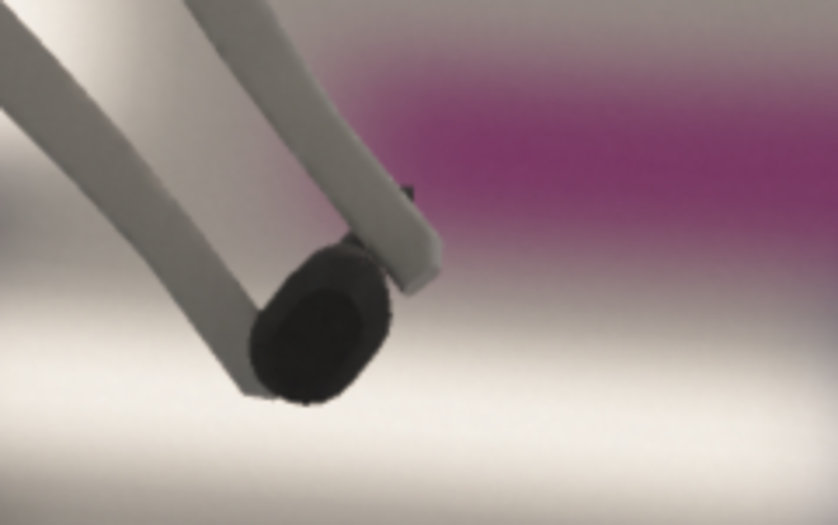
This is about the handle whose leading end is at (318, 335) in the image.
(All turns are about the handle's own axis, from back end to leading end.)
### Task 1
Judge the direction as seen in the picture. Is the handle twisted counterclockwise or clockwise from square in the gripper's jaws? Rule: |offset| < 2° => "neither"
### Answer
counterclockwise
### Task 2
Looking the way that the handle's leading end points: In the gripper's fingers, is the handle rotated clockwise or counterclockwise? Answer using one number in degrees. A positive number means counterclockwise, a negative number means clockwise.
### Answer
-14
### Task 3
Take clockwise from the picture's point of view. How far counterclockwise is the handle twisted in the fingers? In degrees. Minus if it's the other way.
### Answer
14
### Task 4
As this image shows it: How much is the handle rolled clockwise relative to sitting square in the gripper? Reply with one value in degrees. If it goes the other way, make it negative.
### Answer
-14
